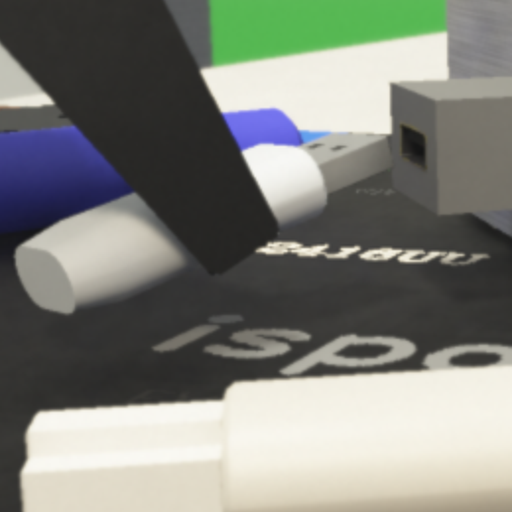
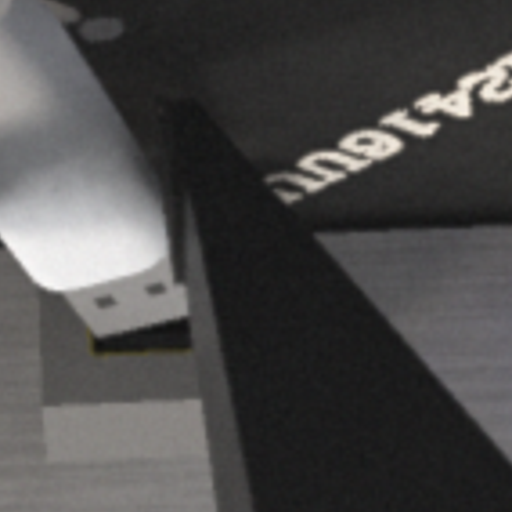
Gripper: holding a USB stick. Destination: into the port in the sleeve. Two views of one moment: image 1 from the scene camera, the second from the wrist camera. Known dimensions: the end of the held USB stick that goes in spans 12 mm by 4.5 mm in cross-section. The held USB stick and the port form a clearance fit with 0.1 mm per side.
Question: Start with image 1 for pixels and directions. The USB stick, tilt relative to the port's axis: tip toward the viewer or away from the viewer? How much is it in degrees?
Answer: away, 20 degrees

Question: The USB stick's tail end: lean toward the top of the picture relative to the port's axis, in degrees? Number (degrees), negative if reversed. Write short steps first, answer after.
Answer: Tip at [364, 149]
30 mm back along its center line: [170, 228]
If it were straight, that would be at [129, 163]
The difference has a component of 66.2 px toward the bottom of the picture
At about 8.02 px/mm, that's 66.2 / 8.02 = 8.3 mm
Its tail end leans asin(8.3 / 30) = 16° that way, so its tip points toward the top of the picture
Answer: -16

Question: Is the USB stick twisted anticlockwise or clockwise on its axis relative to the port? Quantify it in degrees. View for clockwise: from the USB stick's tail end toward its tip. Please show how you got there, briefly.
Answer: Across its tip, its midline runs from [360, 133] to [369, 164]
Matched to the port, that would run from [360, 133] to [368, 164]
So it's rolled about 1° anticlockwise
Answer: anticlockwise, 1 degree
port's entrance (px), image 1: [413, 145]
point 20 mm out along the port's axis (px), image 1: [263, 154]
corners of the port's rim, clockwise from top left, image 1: [400, 123], [425, 134], [426, 169], [401, 156]
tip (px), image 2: [151, 306]
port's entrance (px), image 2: [149, 329]
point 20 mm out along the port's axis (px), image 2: [154, 255]
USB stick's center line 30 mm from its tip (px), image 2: [26, 131]
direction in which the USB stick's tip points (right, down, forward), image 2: [0.40, 0.62, 0.68]
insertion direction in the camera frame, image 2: [0.02, 0.49, 0.87]
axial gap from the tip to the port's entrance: 6.6 mm
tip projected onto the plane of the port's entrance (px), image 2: [149, 328]
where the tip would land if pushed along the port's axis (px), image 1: [413, 146]

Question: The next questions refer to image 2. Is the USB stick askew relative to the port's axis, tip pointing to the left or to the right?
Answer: right

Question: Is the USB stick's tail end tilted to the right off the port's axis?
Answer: no
